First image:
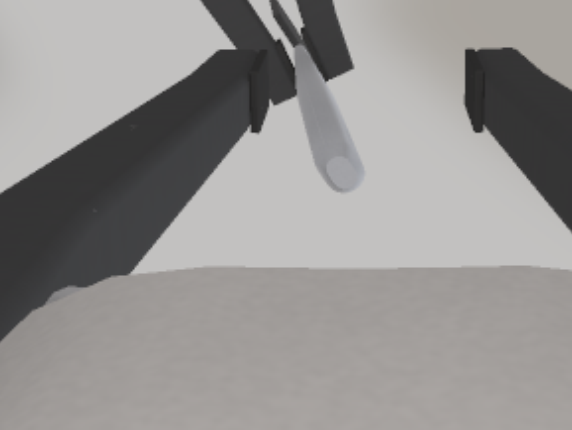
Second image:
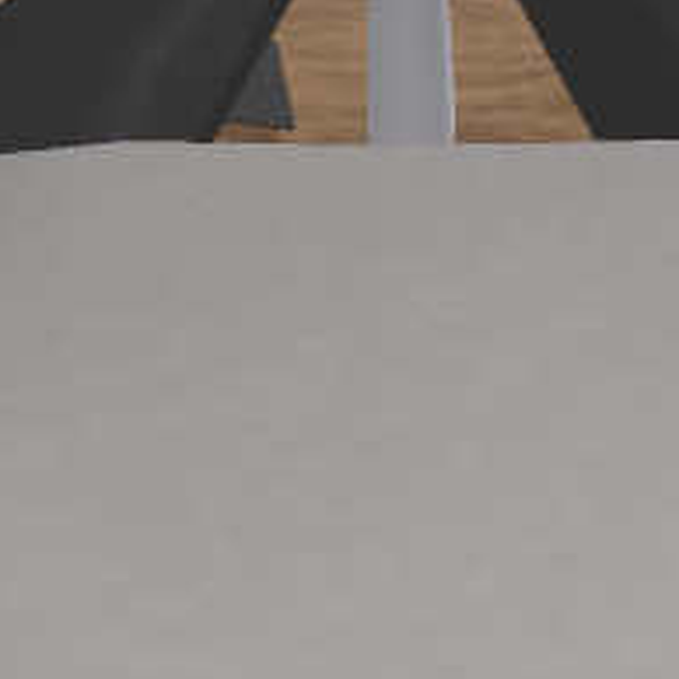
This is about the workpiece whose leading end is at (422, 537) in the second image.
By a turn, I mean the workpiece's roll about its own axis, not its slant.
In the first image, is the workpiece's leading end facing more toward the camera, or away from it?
Toward
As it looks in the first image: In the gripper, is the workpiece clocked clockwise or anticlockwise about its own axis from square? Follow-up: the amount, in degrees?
Anticlockwise, 7°
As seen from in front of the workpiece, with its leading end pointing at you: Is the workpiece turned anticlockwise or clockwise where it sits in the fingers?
Anticlockwise
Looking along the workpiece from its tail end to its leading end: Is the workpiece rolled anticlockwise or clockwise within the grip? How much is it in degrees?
Clockwise, 7°
